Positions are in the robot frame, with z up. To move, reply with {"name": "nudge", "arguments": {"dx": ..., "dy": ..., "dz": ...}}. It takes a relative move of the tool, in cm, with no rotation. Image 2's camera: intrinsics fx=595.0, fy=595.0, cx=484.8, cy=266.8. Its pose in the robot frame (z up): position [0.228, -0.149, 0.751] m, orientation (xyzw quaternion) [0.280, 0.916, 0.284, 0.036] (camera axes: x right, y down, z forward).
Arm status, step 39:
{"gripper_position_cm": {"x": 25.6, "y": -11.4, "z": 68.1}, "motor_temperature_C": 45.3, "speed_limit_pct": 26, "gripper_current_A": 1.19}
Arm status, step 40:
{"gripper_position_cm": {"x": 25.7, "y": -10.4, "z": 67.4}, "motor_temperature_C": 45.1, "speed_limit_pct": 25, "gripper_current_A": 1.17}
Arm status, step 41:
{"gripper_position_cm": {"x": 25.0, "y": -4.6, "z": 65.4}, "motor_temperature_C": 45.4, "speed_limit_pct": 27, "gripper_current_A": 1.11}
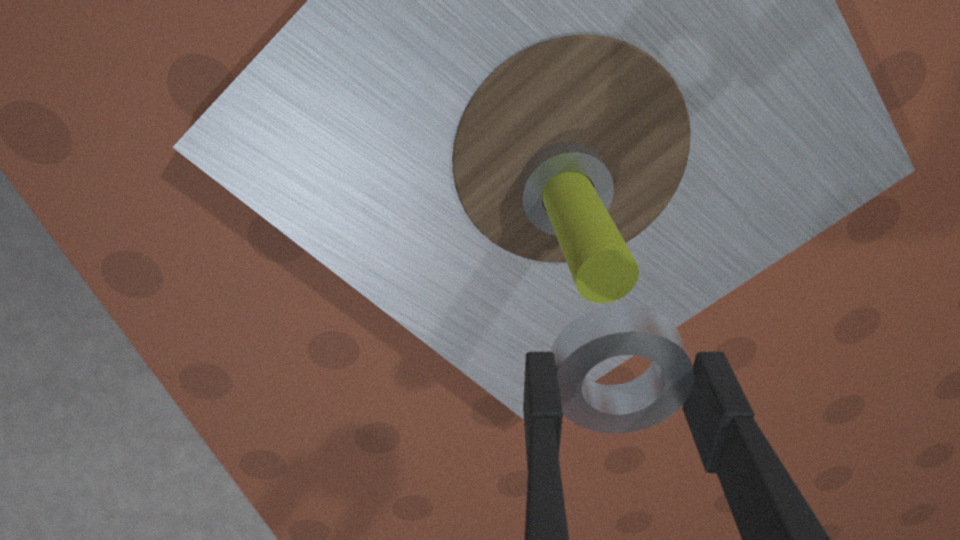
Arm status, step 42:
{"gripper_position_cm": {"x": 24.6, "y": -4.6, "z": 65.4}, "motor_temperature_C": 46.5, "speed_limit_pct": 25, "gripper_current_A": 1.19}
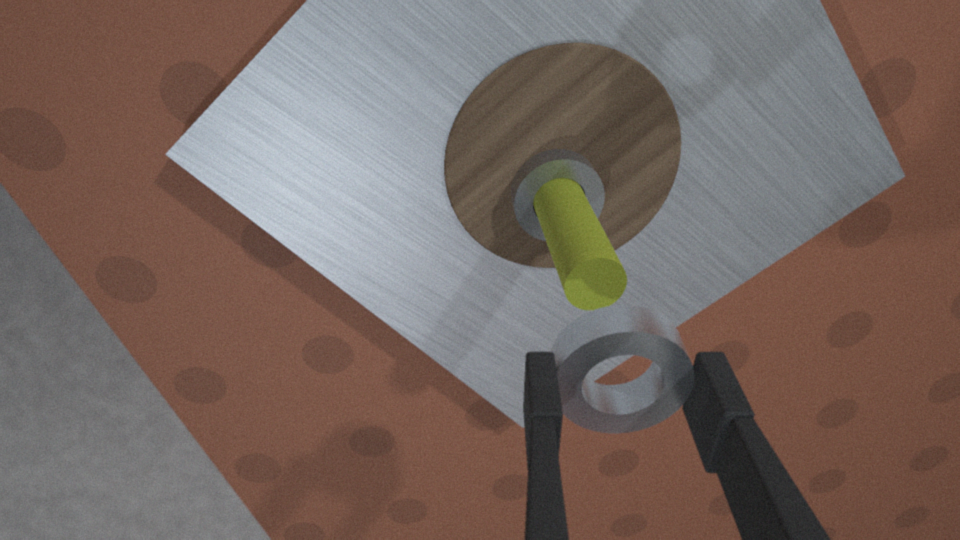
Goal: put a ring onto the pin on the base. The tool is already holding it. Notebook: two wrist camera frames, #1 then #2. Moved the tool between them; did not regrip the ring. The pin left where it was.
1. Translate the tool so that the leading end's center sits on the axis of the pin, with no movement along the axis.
{"name": "nudge", "arguments": {"dx": -0.3, "dy": -0.1, "dz": 0.0}}
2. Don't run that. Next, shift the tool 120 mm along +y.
{"name": "nudge", "arguments": {"dx": 0.0, "dy": 12.0, "dz": 0.0}}
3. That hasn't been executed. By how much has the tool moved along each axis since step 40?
{"x": -1.1, "y": 5.8, "z": -2.0}
